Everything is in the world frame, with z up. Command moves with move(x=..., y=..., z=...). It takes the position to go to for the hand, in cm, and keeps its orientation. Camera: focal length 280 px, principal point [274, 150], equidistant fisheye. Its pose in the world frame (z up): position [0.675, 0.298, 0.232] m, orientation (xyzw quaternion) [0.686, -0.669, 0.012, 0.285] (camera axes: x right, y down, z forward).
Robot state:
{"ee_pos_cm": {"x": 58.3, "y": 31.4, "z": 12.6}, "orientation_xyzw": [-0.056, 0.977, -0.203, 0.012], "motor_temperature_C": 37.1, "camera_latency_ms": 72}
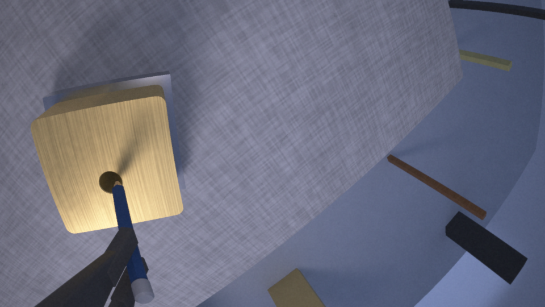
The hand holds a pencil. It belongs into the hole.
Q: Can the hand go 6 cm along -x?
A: move(x=52.3, y=31.4, z=12.6)

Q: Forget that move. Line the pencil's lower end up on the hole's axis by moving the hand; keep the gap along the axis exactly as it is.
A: move(x=58.1, y=31.8, z=12.6)
